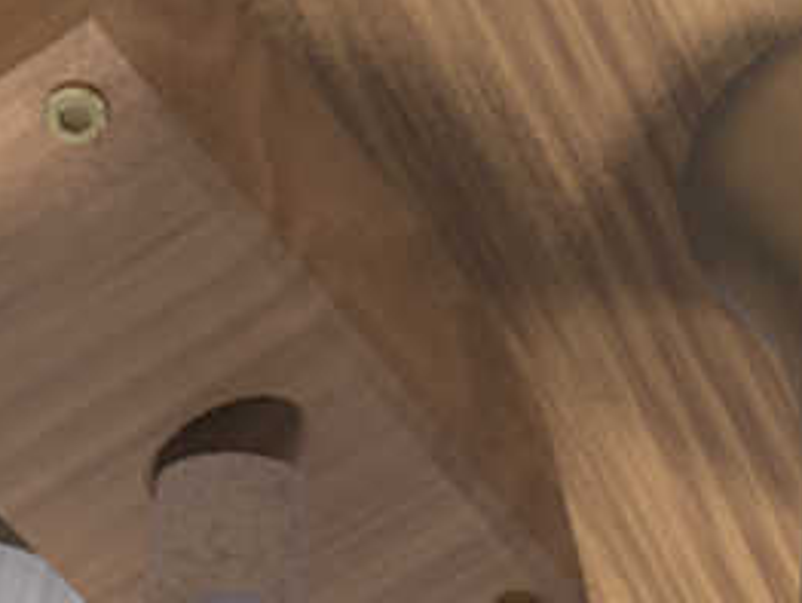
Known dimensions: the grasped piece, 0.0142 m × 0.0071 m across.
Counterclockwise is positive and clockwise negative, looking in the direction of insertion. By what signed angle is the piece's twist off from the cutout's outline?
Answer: -36°
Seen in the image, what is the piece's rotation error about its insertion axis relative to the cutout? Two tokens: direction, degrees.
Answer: clockwise 36
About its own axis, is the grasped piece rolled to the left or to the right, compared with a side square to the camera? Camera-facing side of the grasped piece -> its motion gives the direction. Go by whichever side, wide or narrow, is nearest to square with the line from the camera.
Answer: Left
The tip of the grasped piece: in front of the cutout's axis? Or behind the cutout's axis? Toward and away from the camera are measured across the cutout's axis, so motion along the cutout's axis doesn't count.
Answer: Behind
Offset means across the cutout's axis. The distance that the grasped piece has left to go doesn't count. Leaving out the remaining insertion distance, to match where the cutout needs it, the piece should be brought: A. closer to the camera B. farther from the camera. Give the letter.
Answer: A
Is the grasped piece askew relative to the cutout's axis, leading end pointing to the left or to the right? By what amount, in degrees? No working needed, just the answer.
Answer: Right, 2°
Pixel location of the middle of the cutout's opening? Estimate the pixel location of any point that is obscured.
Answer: (226, 453)
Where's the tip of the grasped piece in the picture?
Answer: (233, 485)
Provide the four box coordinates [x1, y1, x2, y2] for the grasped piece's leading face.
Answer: [158, 453, 308, 517]
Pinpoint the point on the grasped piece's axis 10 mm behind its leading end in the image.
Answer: (227, 575)
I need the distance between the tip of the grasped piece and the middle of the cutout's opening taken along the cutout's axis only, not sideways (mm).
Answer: 2.2 mm
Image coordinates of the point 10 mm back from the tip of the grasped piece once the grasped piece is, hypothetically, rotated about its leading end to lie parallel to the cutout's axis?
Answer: (231, 579)
